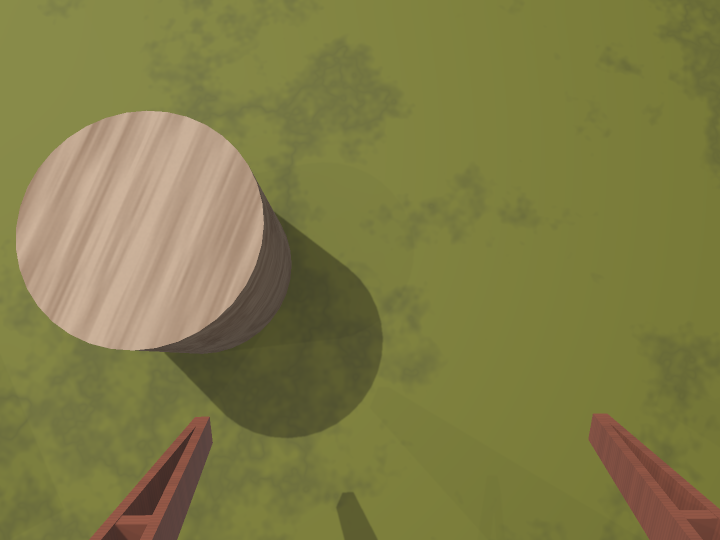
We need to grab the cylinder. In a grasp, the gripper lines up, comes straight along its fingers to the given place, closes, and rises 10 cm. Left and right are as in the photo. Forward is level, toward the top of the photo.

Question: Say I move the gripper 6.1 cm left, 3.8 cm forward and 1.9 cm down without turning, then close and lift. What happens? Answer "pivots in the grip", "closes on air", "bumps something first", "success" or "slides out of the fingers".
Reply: success

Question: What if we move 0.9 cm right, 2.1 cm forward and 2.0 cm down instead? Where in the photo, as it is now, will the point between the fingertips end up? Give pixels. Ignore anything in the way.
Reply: (426, 338)
